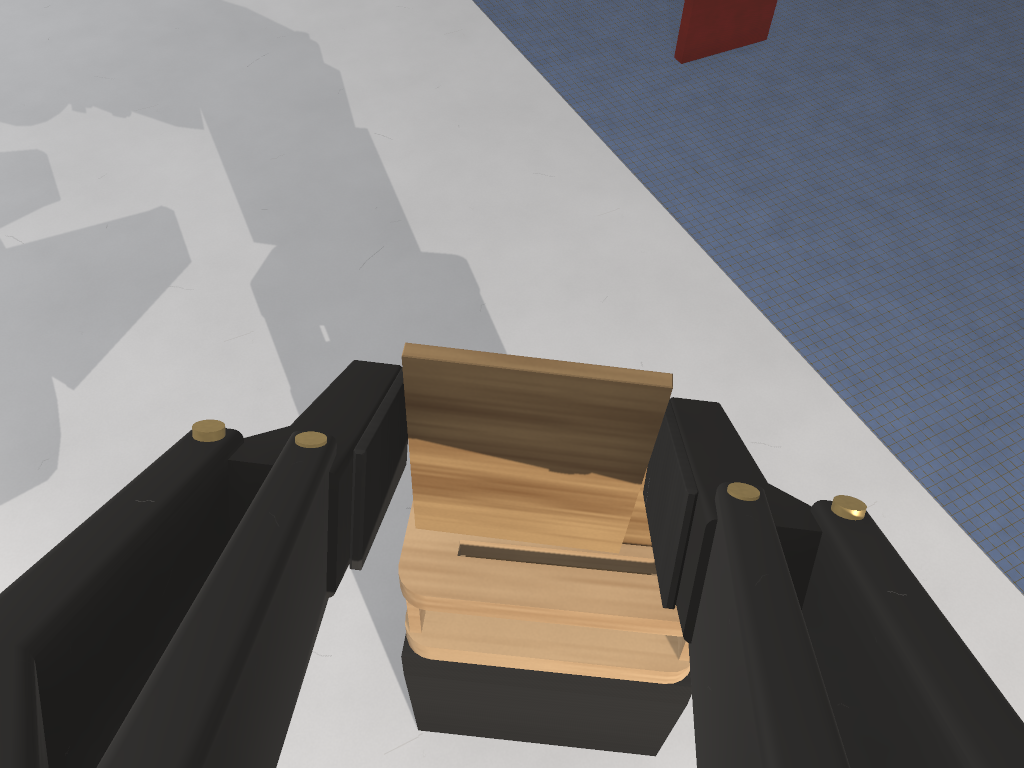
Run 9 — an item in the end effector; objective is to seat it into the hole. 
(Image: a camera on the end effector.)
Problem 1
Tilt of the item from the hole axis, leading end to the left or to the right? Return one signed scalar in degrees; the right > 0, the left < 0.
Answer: -2
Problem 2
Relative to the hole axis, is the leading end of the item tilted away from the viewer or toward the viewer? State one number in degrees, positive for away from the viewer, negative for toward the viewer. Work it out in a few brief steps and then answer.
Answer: Leading end at (517, 535)
50 mm back along its center line: (532, 407)
If it were straight, that would be at (526, 388)
The difference has a component of 18.1 px toward the viewer
At about 3.79 px/mm, that's 18.1 / 3.79 = 4.8 mm
Its rear end leans asin(4.8 / 50) = 6° that way, so its leading end points away from the viewer
=> 6
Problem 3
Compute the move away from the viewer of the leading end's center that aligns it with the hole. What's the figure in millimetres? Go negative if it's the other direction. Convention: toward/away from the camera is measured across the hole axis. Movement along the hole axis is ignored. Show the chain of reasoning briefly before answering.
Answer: Leading end at (517, 535), hole at (560, 557)
Gap along the axis ≈ 7.1 mm
Pushed straight in, it lands at (516, 551)
Its miss has a component of 1.6 px away from the viewer
Scale that way ≈ 3.53 px/mm
Offset = 1.6 / 3.53 = 0.5 mm
=> -0.5
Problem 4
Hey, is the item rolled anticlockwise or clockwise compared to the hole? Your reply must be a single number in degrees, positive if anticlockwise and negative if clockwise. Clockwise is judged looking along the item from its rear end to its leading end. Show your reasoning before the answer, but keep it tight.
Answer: Across its leading end, its midline runs from (416, 522) to (619, 547)
Matched to the hole, that would run from (416, 523) to (619, 546)
So it's rolled about 0°
=> 0
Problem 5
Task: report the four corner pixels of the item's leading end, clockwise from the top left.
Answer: (418, 516), (619, 541), (618, 553), (415, 528)
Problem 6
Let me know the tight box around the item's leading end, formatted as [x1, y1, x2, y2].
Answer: [415, 516, 619, 553]
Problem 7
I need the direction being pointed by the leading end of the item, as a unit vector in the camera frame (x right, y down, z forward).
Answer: [-0.05, 0.63, 0.78]
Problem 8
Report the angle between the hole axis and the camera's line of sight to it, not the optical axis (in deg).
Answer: 33°
